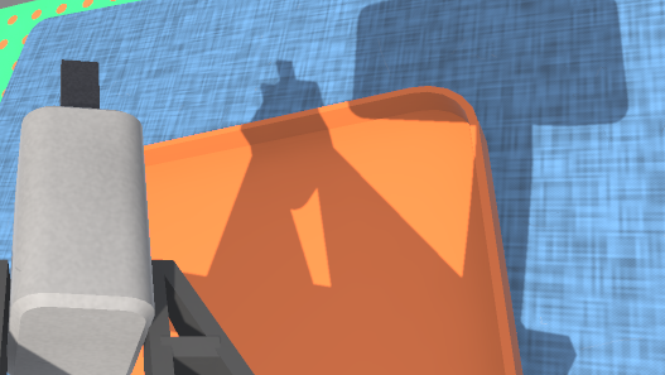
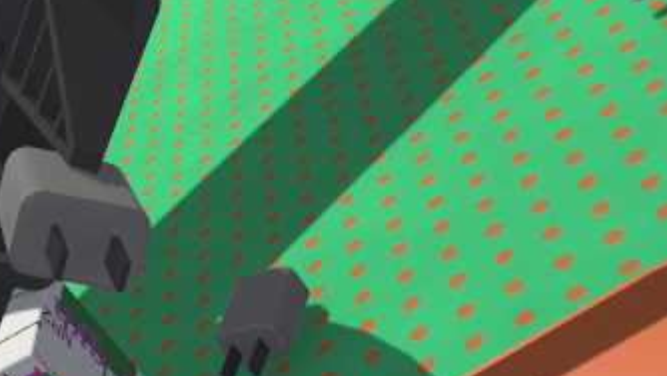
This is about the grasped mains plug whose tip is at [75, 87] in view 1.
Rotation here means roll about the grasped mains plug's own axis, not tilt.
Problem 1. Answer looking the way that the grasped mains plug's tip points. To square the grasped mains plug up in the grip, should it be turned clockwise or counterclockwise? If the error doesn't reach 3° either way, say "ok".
counterclockwise
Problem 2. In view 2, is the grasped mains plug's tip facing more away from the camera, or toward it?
toward
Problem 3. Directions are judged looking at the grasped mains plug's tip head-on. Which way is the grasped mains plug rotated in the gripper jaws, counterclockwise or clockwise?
counterclockwise
